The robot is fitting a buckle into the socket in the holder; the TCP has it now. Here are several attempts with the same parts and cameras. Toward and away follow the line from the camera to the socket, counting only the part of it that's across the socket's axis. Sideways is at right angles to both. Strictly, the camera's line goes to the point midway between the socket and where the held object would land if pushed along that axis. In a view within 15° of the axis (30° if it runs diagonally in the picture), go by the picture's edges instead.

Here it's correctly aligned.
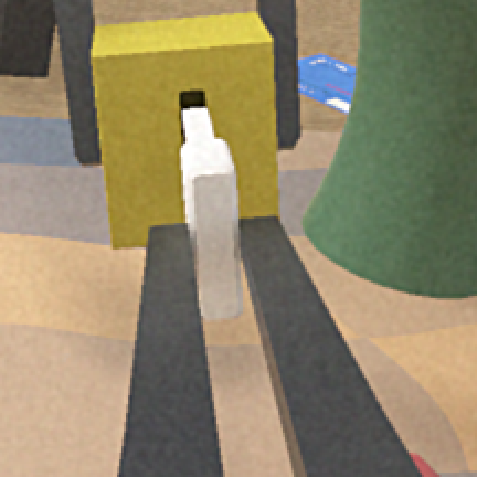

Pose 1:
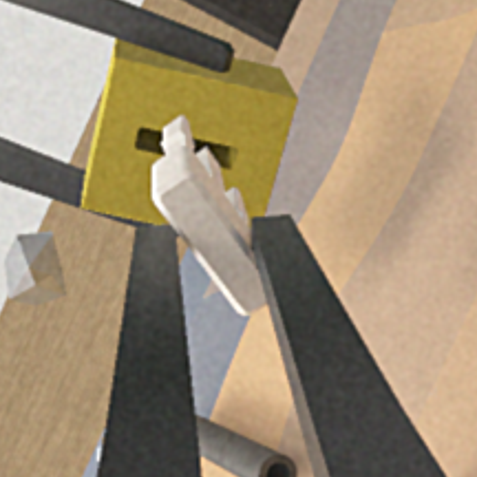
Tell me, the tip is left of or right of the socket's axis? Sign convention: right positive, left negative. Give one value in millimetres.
3

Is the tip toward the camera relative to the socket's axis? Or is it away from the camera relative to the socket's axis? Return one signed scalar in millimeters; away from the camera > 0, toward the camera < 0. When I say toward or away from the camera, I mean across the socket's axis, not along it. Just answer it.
-6

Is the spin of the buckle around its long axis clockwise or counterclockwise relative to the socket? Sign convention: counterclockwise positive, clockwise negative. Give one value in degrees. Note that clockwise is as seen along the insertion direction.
-41

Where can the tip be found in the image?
(202, 162)

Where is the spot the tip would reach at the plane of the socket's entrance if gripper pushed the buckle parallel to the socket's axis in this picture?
(194, 120)

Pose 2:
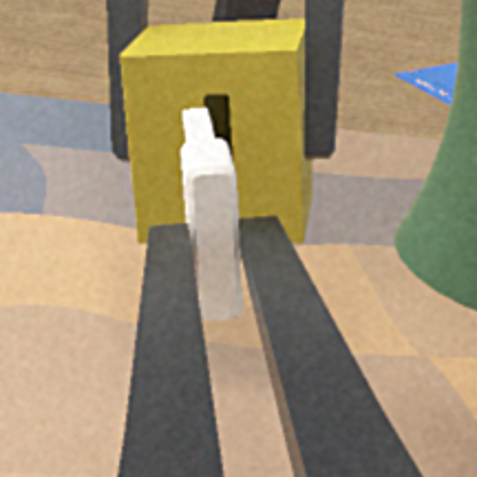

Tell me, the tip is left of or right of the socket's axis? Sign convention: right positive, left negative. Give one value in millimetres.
-3

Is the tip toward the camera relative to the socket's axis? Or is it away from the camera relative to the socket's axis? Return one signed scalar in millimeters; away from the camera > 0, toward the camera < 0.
0

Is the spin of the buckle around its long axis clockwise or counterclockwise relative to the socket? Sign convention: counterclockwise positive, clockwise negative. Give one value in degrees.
0

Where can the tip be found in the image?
(198, 159)

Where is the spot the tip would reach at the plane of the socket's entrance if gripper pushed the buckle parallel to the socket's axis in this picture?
(208, 140)

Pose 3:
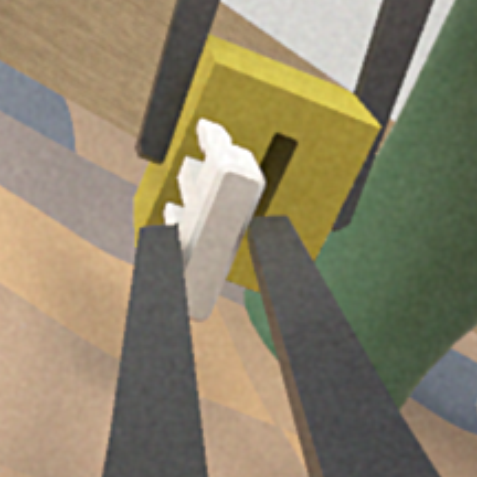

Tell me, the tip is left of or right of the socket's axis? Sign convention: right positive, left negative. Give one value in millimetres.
-12

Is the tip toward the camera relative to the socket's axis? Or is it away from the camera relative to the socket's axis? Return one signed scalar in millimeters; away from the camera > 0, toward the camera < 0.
-9

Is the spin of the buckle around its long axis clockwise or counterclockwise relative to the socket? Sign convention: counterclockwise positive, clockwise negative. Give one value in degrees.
2

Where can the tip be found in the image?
(193, 170)

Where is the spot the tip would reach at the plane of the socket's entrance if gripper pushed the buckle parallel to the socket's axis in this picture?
(192, 165)

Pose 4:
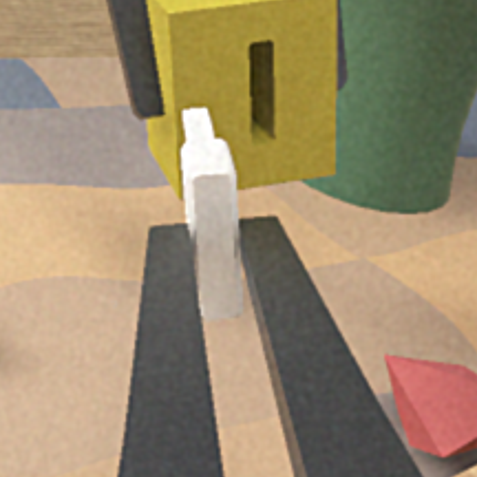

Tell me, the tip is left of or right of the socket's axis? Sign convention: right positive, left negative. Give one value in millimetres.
-18

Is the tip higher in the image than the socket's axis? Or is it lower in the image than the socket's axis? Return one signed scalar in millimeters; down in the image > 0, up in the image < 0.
6

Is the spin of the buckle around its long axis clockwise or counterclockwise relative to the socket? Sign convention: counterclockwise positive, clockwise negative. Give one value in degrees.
0

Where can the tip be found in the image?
(198, 159)

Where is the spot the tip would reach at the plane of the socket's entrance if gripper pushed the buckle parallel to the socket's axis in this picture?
(177, 128)

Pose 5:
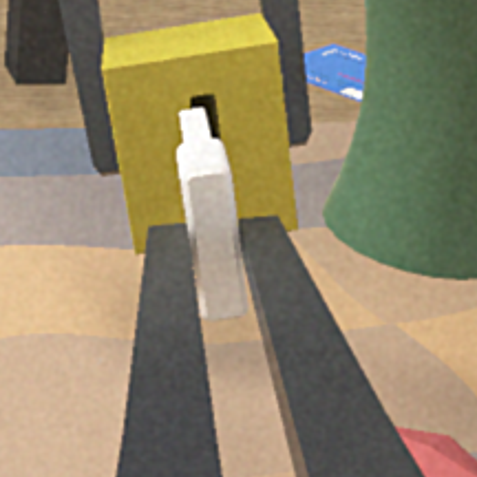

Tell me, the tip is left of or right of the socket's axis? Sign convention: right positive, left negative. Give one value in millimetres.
-2

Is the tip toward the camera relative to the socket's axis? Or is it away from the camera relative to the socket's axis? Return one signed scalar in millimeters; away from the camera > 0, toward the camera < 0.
-3

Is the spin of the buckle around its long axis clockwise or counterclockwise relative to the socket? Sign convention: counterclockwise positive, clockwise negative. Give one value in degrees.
0

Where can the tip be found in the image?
(198, 159)

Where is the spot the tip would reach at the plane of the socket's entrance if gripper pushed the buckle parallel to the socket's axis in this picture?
(194, 138)

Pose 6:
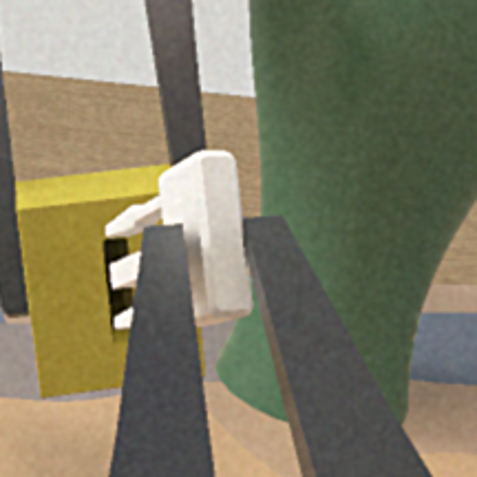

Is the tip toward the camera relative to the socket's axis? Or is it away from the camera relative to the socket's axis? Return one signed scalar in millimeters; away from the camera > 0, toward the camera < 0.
-7

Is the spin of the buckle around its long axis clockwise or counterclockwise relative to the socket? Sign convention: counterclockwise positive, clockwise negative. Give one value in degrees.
-6

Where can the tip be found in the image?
(121, 276)

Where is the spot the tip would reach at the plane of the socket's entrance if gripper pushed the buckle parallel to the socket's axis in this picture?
(114, 256)

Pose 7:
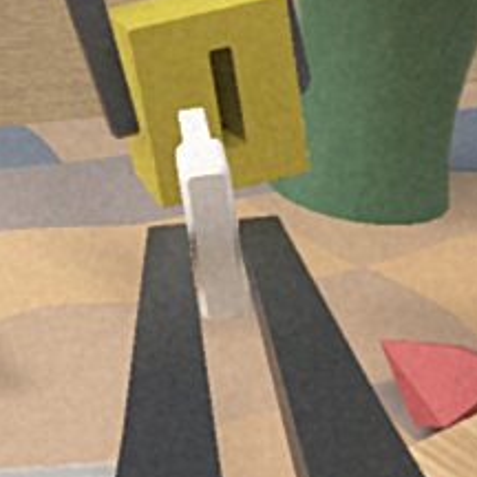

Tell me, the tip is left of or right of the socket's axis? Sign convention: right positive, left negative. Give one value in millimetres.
-14

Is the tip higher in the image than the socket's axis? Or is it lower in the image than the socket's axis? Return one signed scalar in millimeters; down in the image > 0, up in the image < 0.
5

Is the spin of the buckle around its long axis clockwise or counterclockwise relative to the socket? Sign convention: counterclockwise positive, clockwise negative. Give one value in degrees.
-1

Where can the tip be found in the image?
(198, 159)

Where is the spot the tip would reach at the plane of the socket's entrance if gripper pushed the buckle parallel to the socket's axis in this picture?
(164, 123)
